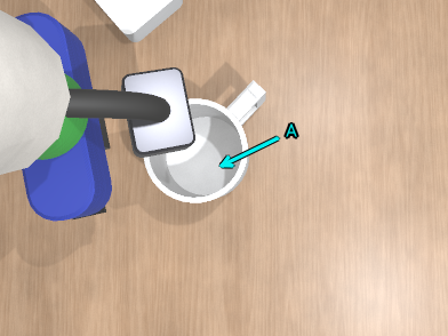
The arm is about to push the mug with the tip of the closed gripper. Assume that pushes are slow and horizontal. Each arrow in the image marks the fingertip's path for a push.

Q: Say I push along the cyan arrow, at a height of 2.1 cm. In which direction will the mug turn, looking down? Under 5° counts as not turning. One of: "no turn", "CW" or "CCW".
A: CW
